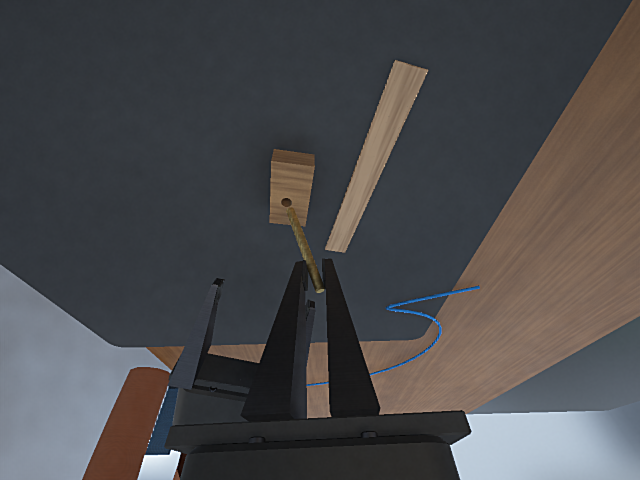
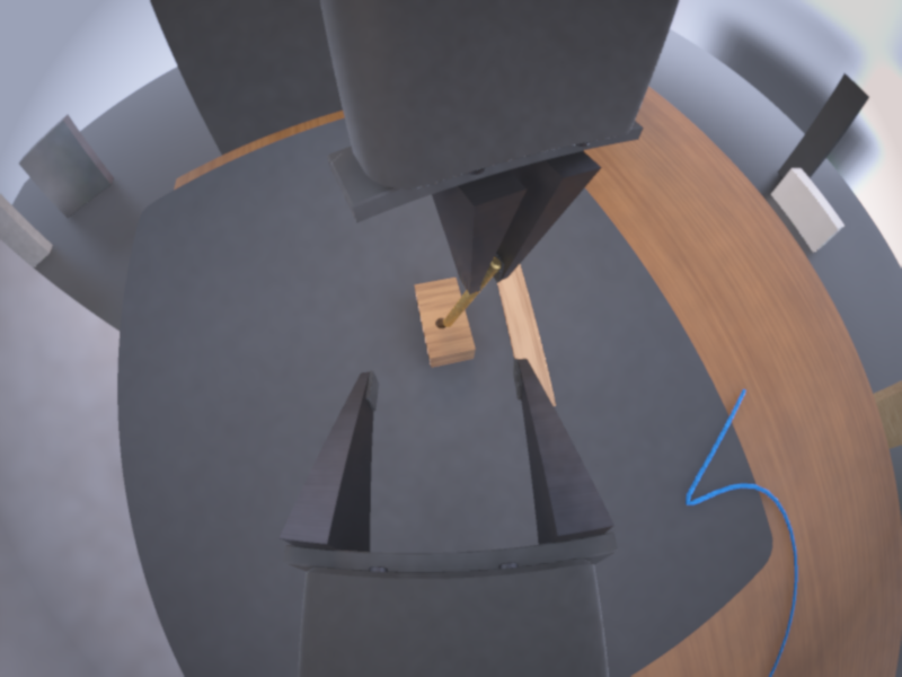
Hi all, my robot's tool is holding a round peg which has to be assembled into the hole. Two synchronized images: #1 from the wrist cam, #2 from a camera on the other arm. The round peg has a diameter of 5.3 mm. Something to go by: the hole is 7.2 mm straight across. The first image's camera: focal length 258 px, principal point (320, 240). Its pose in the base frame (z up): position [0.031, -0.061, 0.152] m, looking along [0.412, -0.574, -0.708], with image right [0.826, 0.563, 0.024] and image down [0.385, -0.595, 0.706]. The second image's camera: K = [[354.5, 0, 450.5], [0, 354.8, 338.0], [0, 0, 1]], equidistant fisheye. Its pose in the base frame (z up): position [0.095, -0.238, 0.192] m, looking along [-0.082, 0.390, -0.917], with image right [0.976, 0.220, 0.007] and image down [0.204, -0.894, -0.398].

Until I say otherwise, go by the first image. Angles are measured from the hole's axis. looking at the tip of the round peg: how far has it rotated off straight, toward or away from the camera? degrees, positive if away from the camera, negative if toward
-4°

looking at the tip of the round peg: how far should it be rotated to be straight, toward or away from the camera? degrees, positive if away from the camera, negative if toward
+4°

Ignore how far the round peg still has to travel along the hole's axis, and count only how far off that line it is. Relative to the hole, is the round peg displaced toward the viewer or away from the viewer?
Away from the viewer

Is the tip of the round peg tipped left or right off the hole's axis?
left
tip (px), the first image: (289, 209)
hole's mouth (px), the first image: (286, 202)
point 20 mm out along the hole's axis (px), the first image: (284, 222)
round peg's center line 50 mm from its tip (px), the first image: (314, 273)
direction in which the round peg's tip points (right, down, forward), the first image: [-0.33, -0.75, 0.58]
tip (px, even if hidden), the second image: (447, 323)
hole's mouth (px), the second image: (441, 323)
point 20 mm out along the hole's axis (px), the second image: (441, 305)
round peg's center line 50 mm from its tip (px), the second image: (485, 275)
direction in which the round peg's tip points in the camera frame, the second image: [-0.33, 0.37, 0.87]
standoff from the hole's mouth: 4 mm
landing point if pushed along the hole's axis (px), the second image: (447, 326)
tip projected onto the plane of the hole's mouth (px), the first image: (290, 206)

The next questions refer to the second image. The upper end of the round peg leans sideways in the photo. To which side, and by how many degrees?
Right, 19°
